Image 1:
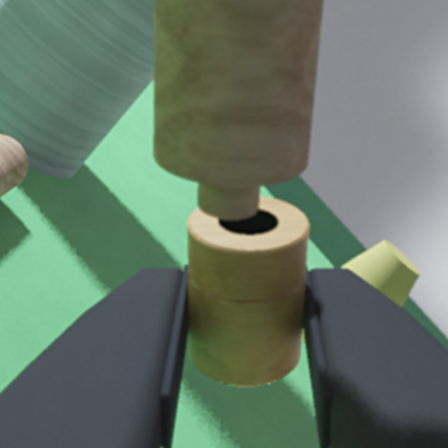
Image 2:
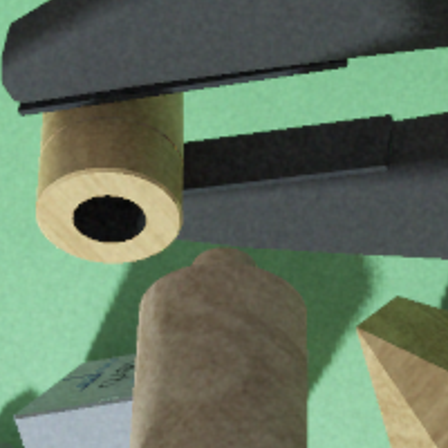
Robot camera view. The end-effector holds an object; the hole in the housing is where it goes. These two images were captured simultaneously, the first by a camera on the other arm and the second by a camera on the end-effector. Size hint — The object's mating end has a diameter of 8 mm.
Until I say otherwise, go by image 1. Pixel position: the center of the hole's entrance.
(248, 221)
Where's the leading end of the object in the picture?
(228, 206)
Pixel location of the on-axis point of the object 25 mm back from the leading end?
(238, 11)
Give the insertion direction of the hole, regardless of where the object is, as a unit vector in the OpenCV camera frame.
[-0.02, 0.89, 0.46]
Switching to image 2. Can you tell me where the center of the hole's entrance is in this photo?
(109, 219)
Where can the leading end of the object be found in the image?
(224, 268)
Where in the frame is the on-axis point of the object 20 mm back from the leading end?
(220, 409)
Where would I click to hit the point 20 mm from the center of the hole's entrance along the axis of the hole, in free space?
(104, 354)
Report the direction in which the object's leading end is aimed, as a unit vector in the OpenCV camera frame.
[0.03, -0.85, 0.53]
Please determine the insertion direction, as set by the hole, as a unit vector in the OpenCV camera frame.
[-0.01, -0.86, 0.52]
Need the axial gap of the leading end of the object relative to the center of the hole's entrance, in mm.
9.3 mm
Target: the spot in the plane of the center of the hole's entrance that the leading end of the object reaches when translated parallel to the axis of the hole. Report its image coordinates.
(223, 207)
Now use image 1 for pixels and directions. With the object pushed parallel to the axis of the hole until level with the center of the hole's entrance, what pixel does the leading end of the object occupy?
(227, 269)
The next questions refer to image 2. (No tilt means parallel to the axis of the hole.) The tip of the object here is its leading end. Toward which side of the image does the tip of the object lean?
Right
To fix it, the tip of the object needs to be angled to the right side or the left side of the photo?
It needs to be angled to the left side.
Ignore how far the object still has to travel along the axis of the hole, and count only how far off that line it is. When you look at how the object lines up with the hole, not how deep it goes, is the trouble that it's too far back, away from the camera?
No
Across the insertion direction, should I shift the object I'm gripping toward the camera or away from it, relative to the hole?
I should shift it away from the camera.
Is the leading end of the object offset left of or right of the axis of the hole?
right
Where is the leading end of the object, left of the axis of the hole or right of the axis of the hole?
right
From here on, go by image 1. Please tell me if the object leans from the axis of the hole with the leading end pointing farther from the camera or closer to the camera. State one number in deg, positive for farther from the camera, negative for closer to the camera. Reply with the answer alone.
-2
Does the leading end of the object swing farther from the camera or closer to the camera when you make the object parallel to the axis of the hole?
farther
